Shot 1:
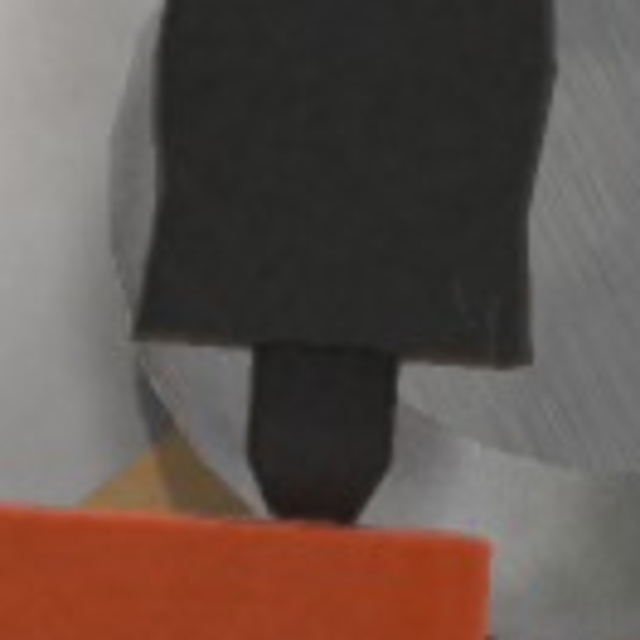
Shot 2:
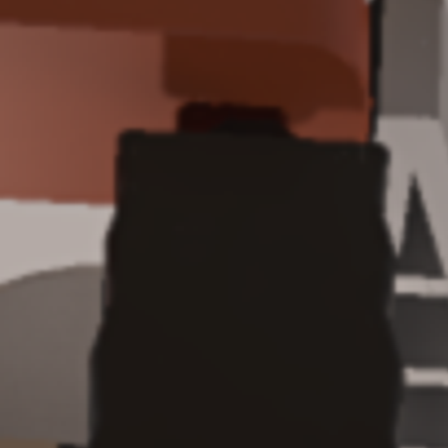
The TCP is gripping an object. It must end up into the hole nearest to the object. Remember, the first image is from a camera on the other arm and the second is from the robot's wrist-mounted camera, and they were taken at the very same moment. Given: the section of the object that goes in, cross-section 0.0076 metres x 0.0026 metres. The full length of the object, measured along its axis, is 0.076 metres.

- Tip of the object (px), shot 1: (312, 521)
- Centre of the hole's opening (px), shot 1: (280, 523)
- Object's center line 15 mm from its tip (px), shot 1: (335, 238)
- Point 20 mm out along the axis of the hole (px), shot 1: (306, 144)
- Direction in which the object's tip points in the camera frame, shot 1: [-0.08, 1.00, 0.01]
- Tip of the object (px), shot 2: (252, 128)
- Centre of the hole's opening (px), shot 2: (231, 127)
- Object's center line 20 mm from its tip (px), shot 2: (248, 258)
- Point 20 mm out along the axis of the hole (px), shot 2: (220, 264)
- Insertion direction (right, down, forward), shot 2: [0.05, -0.57, 0.82]
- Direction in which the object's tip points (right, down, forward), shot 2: [0.03, -0.54, 0.84]
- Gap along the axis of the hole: 0 mm
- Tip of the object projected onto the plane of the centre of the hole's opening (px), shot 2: (252, 126)
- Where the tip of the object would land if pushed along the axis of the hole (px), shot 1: (311, 525)
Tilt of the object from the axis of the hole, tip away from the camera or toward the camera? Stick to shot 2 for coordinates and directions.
Away
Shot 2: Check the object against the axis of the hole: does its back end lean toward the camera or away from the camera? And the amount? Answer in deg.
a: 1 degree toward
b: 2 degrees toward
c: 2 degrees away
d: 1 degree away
b
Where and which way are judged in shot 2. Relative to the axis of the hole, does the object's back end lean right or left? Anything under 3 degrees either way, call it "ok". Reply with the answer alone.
ok
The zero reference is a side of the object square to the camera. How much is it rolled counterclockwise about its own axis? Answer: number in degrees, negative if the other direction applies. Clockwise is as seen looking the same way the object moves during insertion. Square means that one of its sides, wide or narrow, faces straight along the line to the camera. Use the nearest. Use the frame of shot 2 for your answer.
-2
